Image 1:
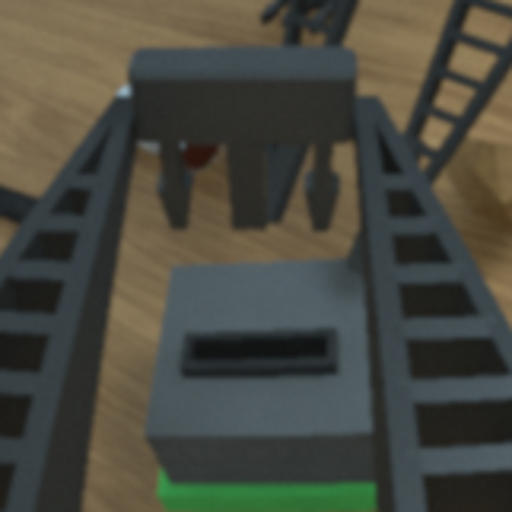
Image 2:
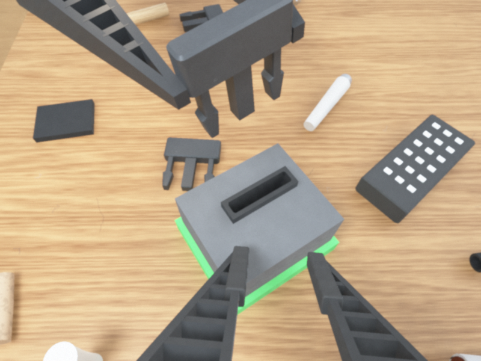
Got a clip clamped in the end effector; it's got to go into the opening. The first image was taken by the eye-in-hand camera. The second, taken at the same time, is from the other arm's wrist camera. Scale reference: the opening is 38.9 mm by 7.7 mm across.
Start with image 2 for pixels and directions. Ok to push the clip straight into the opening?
No. Swing the clip's tail end 5° to the right and 3° further from the camera, pivoting on its lower end. Move the clip 10.7 mm to the right and 2.4 mm nearer to the camera. Then push it straight in.
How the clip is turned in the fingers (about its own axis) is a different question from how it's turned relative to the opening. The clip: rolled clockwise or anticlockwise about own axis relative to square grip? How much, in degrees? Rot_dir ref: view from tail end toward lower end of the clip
0°
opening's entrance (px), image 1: (258, 348)
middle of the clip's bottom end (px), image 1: (250, 220)
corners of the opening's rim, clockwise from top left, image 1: (191, 338), (328, 334), (328, 357), (188, 361)
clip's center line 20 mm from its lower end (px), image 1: (246, 151)
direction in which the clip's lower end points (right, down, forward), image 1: [0.00, 0.77, 0.64]
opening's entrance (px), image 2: (260, 191)
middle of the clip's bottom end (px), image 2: (242, 111)
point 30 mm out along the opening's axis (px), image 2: (263, 161)
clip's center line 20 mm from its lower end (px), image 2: (238, 75)
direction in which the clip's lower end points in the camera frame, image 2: [0.09, 0.45, 0.89]
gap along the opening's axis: 60.6 mm
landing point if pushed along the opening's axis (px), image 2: (241, 186)
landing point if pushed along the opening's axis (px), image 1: (282, 372)
